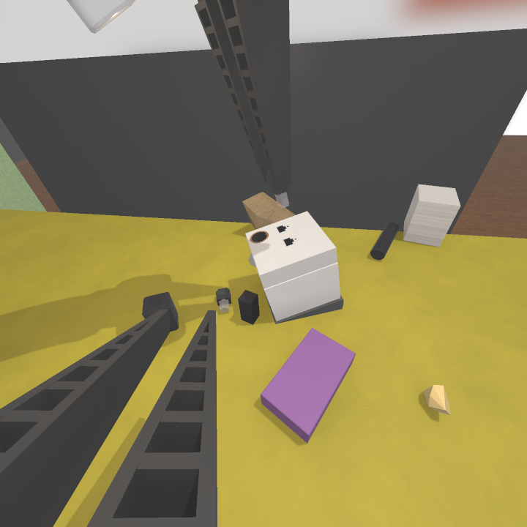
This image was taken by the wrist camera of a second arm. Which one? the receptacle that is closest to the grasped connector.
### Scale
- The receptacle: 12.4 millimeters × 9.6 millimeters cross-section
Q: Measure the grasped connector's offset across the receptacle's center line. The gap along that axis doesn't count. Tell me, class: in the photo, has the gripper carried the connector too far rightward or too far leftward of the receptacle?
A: It has carried it too far rightward.
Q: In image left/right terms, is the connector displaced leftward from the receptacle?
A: No
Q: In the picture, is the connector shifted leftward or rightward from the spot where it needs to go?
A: It's shifted rightward.
